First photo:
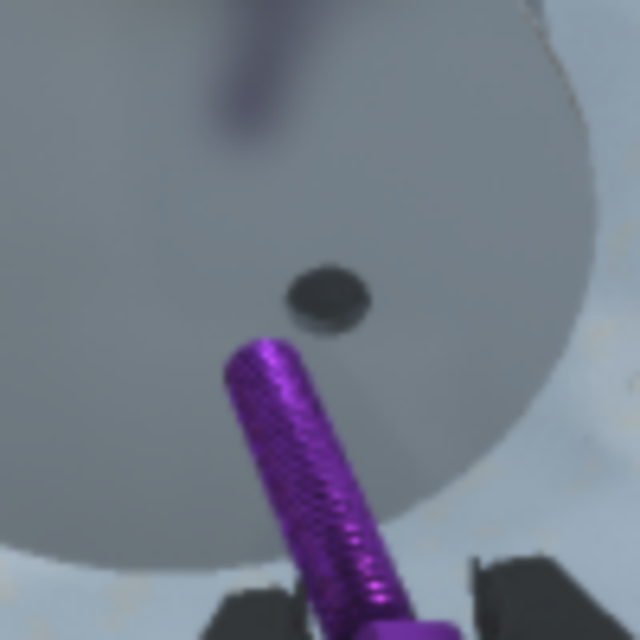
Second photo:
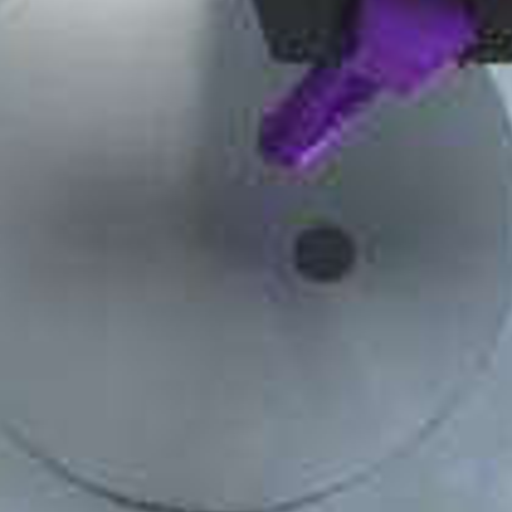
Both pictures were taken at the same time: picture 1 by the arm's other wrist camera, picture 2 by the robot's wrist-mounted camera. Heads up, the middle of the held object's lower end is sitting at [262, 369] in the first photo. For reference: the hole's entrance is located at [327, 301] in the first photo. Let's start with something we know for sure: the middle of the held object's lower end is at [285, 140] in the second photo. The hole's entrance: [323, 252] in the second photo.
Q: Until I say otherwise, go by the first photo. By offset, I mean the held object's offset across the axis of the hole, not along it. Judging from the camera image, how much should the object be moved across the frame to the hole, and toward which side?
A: 7.3 mm toward the right

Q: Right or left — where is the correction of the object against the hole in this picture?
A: Right

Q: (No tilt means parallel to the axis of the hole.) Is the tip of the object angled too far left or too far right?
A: Too far left

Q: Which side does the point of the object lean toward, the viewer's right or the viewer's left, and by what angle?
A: The viewer's left, 11°

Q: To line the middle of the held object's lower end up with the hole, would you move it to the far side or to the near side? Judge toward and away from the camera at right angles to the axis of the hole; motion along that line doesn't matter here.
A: far side
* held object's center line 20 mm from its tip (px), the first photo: [315, 497]
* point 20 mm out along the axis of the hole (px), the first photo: [341, 414]
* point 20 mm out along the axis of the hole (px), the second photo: [336, 221]
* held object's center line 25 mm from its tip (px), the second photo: [340, 83]
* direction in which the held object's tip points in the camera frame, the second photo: [-0.20, 0.21, 0.96]
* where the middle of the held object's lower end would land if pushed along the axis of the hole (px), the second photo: [274, 186]
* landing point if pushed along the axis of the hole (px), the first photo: [252, 232]
